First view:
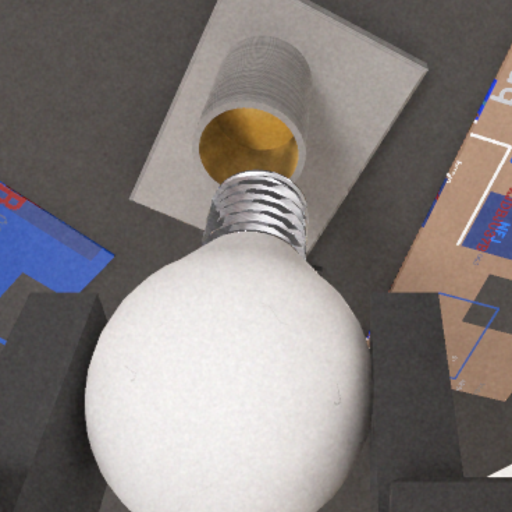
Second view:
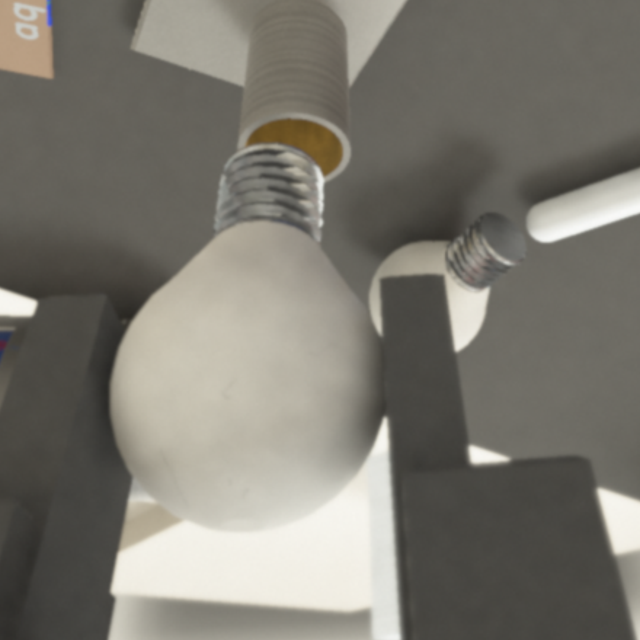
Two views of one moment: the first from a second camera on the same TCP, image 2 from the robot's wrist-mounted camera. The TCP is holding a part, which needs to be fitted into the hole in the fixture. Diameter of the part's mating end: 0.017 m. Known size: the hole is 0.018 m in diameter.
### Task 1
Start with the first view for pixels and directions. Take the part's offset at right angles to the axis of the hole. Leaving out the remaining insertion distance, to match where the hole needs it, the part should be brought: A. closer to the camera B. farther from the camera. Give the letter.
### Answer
A
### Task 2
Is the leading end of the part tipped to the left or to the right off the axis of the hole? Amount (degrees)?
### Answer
1.3° left
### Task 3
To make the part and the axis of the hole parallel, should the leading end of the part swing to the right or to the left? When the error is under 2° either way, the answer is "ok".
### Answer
ok
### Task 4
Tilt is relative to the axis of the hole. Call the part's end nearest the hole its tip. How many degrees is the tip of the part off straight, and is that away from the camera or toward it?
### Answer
2.8°, toward the camera
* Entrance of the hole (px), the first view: x=248, y=152
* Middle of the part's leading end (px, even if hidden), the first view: x=260, y=207
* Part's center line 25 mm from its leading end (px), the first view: x=245, y=312
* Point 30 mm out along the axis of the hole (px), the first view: x=224, y=256
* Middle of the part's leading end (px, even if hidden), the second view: x=273, y=174
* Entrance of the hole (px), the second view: x=294, y=152
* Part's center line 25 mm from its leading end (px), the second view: x=262, y=301
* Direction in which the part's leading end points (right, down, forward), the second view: [-0.06, -0.76, 0.65]
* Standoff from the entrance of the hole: 1.0 cm
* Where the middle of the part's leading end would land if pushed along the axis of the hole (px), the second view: x=275, y=133
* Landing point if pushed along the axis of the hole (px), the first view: x=265, y=178
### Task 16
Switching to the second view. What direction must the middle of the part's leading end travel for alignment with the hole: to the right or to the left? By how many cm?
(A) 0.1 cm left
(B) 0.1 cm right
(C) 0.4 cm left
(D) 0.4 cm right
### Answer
D
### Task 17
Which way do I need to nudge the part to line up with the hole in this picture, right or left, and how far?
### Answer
Right, 4 mm
